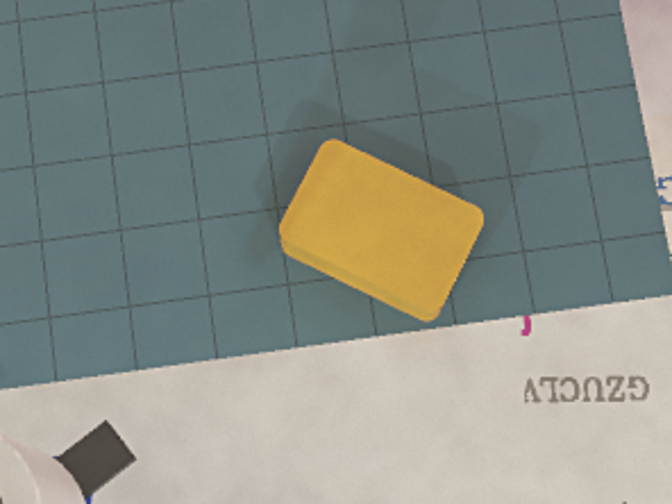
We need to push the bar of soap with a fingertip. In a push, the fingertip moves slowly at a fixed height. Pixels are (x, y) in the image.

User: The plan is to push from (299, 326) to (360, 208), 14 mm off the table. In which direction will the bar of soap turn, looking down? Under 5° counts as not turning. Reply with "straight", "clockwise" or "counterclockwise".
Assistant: clockwise
